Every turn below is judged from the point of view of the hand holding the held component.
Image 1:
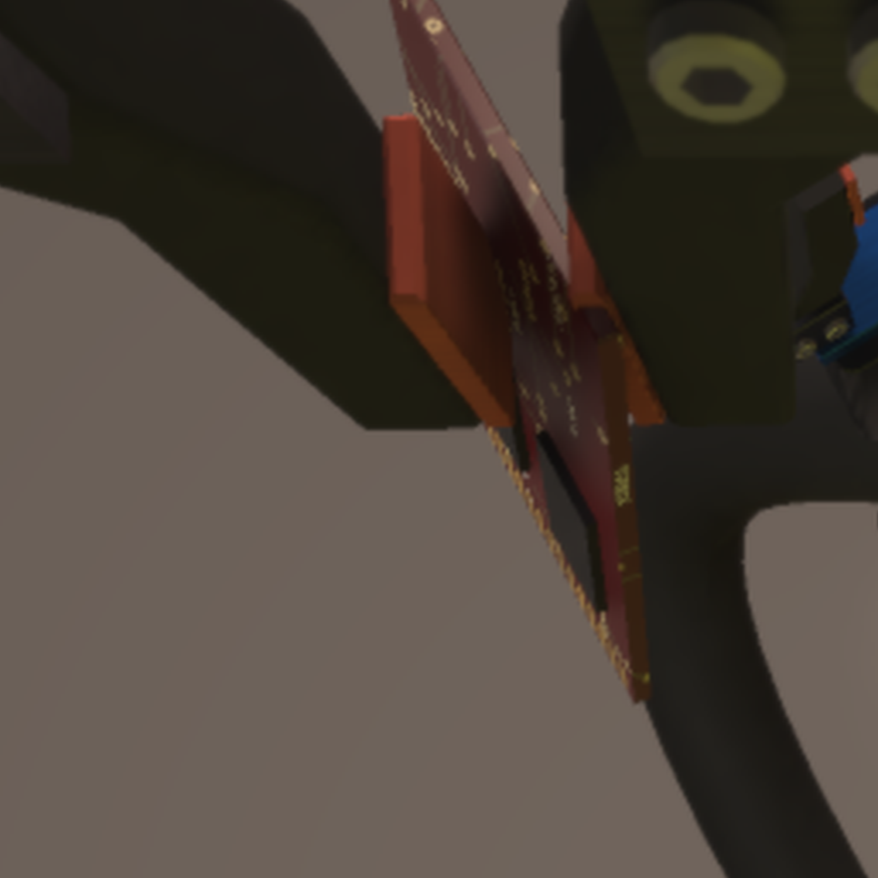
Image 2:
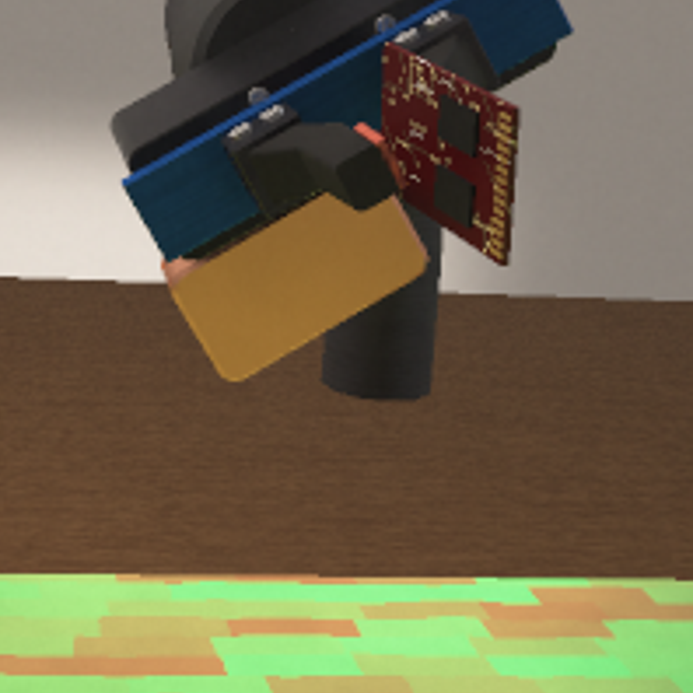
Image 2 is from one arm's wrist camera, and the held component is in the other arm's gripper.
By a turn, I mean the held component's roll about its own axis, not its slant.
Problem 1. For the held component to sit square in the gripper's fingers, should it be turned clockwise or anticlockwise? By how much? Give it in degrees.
clockwise, 28 degrees
